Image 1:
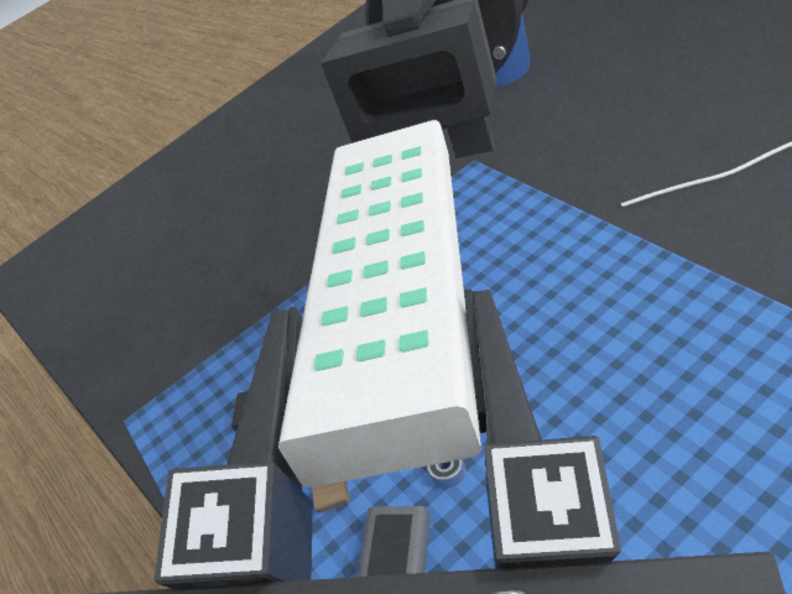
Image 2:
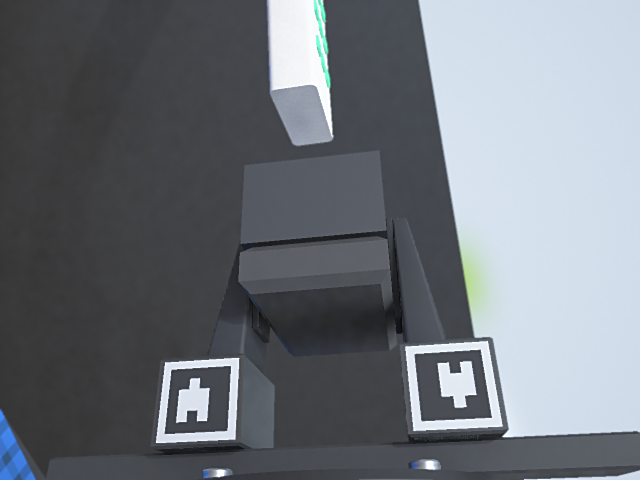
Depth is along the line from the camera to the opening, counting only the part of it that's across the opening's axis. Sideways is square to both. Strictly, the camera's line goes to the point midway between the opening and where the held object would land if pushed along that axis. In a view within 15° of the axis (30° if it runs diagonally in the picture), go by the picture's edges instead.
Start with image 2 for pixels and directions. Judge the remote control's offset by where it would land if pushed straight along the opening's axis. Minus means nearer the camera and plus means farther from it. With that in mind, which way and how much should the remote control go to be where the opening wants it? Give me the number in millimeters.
-1 mm

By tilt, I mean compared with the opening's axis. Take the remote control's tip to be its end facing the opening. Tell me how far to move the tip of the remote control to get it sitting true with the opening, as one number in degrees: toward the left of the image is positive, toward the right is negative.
2°

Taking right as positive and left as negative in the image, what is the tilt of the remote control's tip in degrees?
2°

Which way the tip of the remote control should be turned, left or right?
It should be turned to the left.

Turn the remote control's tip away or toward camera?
toward

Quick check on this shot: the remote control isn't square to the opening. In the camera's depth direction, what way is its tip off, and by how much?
Away from the camera, 10°

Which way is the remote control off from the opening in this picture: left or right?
left

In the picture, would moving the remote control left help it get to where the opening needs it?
No
